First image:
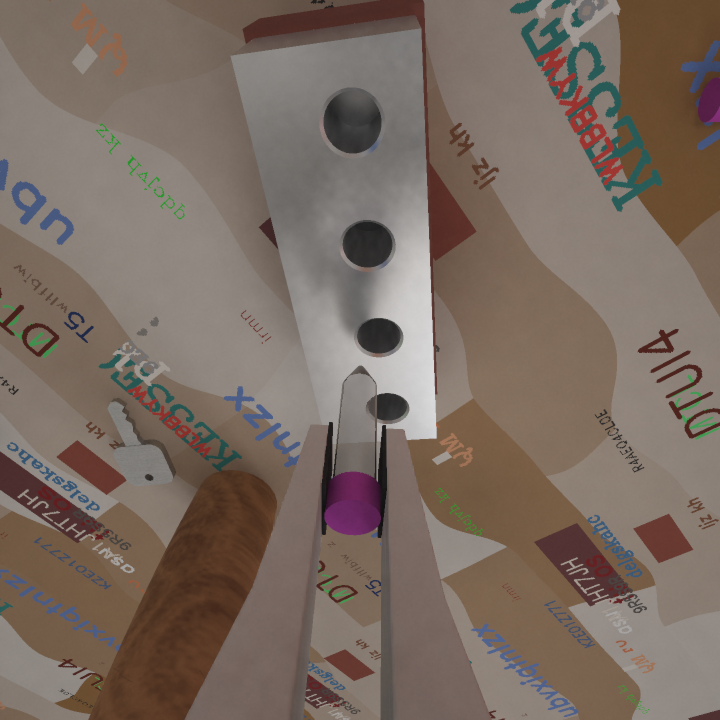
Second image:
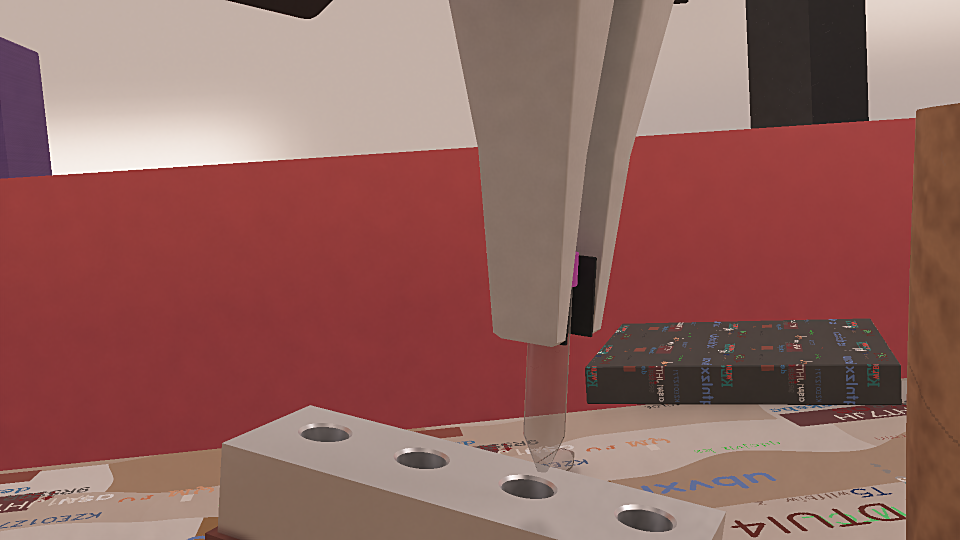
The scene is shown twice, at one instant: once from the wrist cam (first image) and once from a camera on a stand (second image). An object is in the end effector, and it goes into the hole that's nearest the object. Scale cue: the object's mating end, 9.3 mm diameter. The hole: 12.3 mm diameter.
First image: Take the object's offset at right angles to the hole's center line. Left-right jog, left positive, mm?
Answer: -4.8 mm
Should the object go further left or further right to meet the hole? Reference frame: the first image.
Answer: right
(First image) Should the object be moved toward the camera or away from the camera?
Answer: toward the camera
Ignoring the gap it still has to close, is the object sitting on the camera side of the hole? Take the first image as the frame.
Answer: No
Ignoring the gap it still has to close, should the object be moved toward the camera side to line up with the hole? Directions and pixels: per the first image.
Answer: Yes
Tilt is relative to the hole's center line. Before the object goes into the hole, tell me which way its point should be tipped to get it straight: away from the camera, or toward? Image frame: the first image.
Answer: Toward
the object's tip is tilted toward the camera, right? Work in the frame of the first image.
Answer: no
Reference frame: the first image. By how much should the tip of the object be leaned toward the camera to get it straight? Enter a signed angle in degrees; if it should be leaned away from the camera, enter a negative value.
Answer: 4°
